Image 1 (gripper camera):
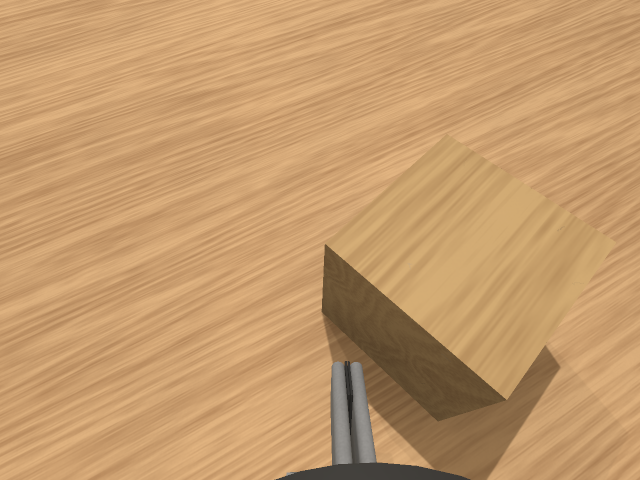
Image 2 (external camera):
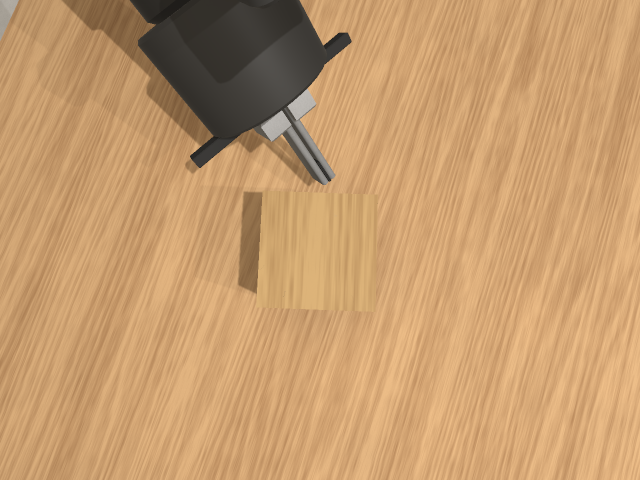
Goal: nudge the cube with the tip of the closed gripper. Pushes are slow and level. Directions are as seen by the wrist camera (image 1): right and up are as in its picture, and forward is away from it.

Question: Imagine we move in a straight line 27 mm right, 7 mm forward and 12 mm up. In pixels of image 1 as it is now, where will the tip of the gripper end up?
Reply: [421, 344]

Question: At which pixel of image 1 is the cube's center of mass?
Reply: [442, 283]

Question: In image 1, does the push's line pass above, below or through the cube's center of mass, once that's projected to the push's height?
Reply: Below it

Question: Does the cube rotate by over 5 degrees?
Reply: Yes

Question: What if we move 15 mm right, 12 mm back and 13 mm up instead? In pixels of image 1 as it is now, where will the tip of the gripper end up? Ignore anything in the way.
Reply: [398, 358]

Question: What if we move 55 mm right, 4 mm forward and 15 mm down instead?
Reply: [503, 422]

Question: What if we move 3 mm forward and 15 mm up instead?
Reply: [345, 338]

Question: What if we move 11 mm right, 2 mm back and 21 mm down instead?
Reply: [378, 449]

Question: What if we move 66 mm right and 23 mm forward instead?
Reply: [508, 364]

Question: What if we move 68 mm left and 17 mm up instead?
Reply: [142, 334]

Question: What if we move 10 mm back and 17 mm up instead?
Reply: [348, 340]
